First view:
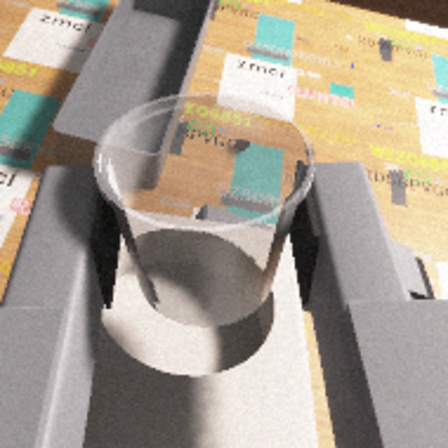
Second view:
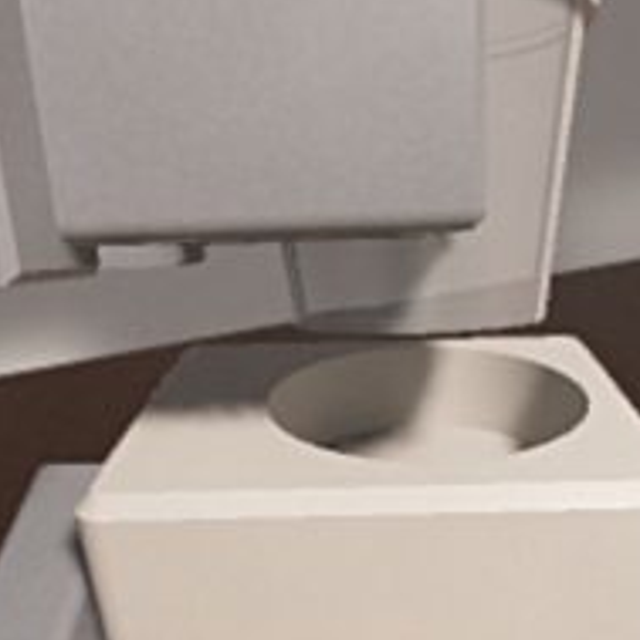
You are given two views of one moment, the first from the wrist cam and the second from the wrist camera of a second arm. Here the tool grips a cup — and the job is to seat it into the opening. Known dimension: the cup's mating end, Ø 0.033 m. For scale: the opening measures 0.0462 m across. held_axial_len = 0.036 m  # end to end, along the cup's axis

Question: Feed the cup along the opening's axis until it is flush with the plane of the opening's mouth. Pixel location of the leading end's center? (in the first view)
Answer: [198, 298]
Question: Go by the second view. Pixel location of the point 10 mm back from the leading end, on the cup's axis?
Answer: [417, 241]
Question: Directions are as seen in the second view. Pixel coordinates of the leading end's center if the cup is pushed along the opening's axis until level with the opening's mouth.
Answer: [419, 402]
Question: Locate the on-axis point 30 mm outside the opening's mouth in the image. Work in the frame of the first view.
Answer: [207, 210]
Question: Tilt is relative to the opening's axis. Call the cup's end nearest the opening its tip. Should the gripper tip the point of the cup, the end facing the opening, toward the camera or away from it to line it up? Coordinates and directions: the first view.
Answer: Toward the camera
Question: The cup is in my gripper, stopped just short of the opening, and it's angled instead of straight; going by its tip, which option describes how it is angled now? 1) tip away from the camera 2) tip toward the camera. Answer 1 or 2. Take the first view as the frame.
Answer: 1
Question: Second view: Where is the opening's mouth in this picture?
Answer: [427, 394]
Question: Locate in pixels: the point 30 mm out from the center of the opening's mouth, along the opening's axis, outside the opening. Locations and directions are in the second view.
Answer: [427, 171]
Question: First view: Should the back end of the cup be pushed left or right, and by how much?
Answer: Right, 9.9°
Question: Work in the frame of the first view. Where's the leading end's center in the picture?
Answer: [206, 269]
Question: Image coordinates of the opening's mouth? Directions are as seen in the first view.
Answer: [187, 293]
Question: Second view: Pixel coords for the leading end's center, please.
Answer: [419, 319]
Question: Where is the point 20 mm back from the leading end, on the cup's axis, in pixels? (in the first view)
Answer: [205, 210]
